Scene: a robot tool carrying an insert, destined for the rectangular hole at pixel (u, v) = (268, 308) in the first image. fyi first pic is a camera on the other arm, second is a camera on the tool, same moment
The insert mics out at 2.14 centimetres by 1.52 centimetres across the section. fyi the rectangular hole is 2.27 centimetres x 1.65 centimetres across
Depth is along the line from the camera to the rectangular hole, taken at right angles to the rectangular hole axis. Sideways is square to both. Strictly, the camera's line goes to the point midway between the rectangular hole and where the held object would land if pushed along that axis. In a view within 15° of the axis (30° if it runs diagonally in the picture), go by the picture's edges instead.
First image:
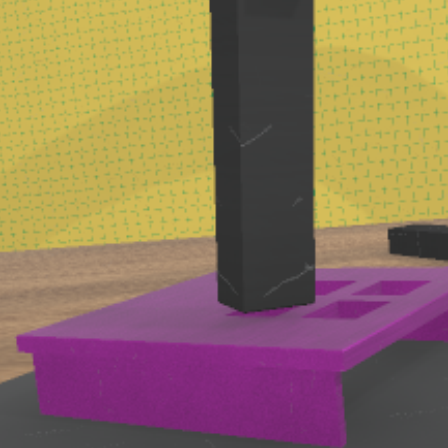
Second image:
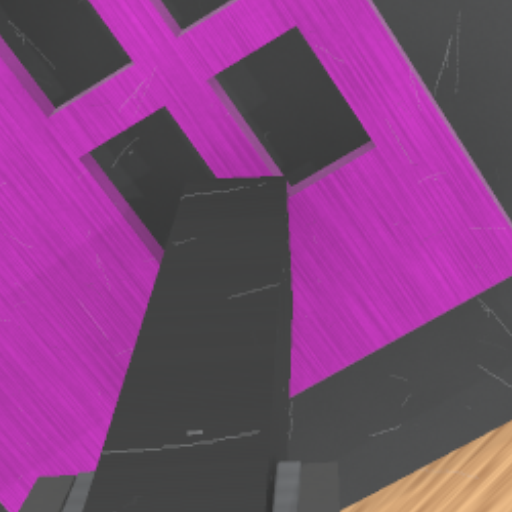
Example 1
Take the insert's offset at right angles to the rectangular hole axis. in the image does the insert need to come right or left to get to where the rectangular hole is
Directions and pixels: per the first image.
right
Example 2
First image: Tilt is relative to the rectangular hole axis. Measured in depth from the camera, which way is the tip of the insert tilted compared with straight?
Away from the camera
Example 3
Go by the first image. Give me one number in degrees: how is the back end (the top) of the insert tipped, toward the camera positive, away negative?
+2.3°
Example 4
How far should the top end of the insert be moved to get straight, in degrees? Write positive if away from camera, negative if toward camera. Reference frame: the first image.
+2.3°
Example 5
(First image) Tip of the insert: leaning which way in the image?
Left
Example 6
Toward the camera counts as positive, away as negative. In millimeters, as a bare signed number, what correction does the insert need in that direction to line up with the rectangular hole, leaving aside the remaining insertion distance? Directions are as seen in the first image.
-14
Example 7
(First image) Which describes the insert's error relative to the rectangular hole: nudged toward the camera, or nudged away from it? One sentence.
It's nudged toward the camera.
